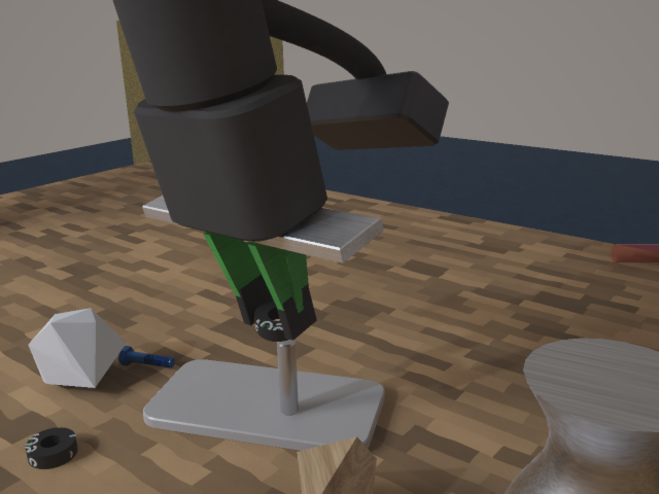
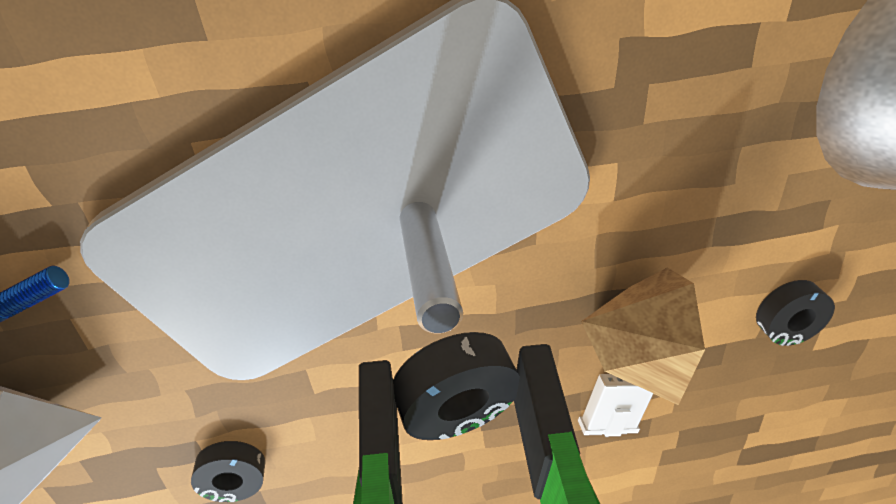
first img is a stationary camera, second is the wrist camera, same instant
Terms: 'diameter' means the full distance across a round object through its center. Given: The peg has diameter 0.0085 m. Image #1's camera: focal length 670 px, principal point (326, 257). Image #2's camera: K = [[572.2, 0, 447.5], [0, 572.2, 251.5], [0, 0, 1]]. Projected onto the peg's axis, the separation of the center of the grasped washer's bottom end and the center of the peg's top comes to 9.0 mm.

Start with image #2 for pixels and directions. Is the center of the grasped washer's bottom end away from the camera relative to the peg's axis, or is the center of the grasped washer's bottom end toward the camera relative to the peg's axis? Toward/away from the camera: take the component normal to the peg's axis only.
away

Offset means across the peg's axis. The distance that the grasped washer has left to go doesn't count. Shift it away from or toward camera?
Toward

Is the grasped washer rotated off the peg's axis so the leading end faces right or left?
left

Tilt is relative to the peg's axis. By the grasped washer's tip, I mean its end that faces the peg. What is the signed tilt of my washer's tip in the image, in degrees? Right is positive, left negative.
-9.2°

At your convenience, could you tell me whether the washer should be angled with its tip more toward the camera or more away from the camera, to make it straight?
Away

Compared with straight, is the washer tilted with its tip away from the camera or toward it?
It's tilted with its tip toward the camera.
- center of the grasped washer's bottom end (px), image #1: (279, 325)
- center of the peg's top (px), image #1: (286, 341)
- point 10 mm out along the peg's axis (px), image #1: (285, 320)
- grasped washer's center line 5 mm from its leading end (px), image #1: (278, 317)
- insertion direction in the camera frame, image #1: [0.02, 0.93, 0.36]
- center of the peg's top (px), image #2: (440, 318)
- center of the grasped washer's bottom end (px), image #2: (448, 370)
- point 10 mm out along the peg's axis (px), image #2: (449, 357)
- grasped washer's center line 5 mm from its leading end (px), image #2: (459, 394)
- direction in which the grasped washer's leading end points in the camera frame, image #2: [-0.34, -0.68, 0.65]
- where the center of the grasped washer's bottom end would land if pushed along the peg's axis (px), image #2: (441, 334)
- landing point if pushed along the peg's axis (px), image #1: (280, 344)
